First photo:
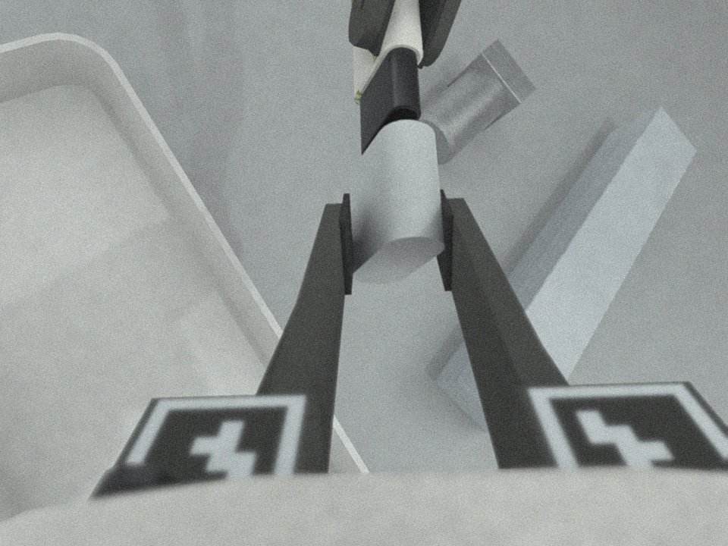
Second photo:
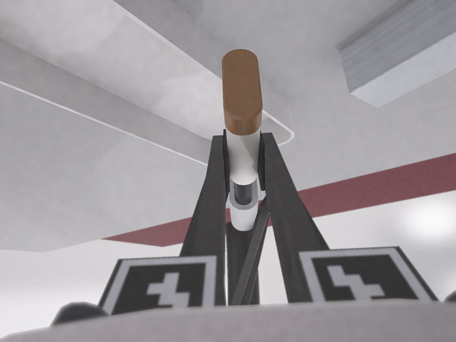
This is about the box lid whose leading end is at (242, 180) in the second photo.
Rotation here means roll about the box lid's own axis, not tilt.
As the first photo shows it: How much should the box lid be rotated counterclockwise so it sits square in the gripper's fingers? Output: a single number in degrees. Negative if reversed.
25.3

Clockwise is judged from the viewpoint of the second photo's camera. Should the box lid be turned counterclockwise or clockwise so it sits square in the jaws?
Clockwise

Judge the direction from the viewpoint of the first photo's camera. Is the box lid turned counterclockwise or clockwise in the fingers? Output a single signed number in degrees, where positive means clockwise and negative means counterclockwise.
25.3
